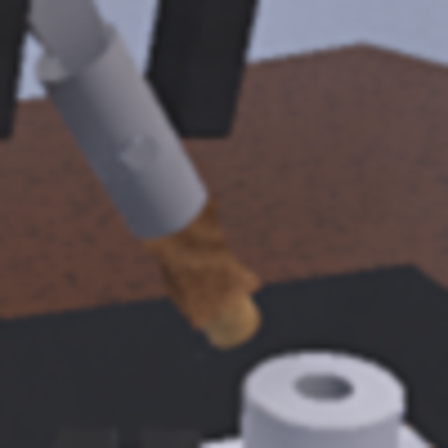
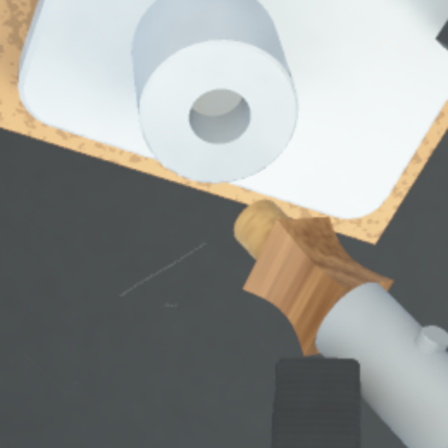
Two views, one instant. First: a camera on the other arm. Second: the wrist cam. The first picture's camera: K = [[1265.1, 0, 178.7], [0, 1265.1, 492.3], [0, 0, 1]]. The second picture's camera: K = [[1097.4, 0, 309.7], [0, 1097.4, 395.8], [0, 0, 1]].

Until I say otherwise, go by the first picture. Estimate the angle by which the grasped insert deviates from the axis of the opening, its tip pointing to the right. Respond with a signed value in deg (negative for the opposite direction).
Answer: 25
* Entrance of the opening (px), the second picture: [220, 117]
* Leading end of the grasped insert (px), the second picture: [254, 219]
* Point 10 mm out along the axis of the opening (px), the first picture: [330, 309]
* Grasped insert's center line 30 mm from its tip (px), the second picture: [411, 383]
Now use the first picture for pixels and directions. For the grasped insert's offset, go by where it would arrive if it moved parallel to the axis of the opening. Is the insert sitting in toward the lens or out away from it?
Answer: out
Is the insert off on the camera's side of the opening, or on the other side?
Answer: the other side
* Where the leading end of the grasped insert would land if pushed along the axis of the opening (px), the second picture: [249, 197]
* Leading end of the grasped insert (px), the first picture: [234, 328]
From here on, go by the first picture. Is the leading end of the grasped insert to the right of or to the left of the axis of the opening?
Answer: Left
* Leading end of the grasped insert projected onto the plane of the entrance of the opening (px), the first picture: [233, 364]
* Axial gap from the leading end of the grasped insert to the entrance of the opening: 0.005 m
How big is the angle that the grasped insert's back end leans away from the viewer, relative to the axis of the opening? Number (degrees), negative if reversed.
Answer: -16
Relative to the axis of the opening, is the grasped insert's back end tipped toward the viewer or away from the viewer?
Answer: Toward
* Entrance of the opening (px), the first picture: [323, 387]
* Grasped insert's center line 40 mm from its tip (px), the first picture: [72, 46]
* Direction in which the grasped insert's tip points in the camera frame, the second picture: [-0.61, -0.68, 0.42]
